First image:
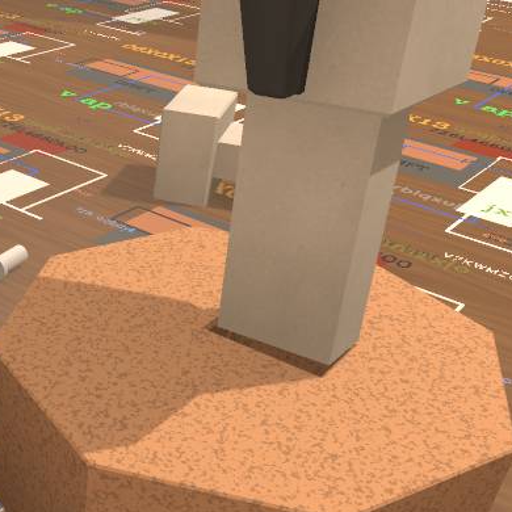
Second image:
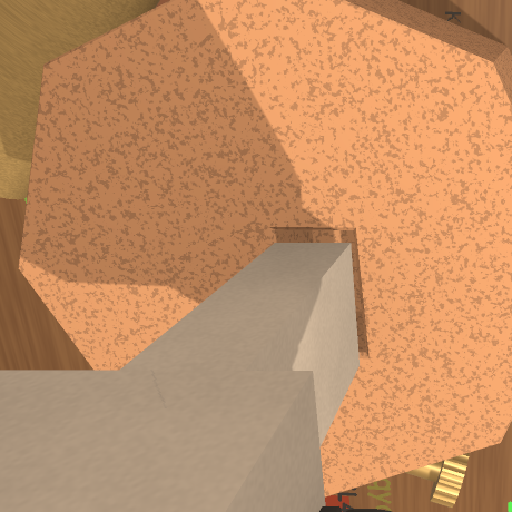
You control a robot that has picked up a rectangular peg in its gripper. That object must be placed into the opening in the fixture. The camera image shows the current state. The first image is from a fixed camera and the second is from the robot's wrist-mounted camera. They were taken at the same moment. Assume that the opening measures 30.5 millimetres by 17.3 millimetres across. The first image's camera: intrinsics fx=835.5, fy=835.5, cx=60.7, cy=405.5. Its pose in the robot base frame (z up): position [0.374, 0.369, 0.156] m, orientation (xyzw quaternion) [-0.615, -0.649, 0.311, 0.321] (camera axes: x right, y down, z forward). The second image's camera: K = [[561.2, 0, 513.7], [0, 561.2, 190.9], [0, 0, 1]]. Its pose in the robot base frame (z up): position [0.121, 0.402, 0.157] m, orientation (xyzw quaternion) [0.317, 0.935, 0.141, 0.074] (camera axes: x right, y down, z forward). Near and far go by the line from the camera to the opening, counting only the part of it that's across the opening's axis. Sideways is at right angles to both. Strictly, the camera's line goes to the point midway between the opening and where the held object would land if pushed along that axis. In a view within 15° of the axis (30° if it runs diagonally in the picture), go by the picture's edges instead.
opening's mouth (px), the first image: [279, 336]
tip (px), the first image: [286, 333]
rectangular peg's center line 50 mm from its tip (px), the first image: [324, 123]
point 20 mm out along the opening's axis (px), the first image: [295, 263]
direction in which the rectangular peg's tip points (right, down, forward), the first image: [-0.02, 0.85, 0.53]
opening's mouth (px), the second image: [320, 295]
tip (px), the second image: [318, 305]
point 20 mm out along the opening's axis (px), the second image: [280, 346]
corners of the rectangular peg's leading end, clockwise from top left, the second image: [274, 242], [350, 242], [359, 365], [288, 365]
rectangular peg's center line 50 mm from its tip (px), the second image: [194, 470]
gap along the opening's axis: 1.6 mm
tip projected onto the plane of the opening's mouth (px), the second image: [321, 302]
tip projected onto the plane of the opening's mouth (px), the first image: [285, 338]
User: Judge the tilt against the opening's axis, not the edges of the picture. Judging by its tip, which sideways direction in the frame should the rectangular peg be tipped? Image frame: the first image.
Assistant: Left
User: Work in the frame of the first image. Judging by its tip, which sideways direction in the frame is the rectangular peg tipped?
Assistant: Right
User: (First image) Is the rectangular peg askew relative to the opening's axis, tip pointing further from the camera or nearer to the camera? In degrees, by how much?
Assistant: nearer, 4°
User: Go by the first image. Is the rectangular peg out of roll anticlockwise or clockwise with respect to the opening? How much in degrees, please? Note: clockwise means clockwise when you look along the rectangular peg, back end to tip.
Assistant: clockwise, 1°
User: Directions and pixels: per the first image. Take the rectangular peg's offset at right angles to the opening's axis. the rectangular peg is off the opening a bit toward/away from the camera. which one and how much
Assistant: toward, 0.6 mm
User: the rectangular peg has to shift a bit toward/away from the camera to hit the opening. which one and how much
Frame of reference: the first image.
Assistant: away, 0.6 mm
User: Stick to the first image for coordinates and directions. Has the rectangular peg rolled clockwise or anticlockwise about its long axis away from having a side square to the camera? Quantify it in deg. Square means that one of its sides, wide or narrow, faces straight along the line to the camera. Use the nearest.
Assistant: clockwise, 23°
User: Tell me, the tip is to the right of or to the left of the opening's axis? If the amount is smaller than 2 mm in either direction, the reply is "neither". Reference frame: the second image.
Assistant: neither
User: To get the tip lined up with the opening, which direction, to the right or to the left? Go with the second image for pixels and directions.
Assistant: left
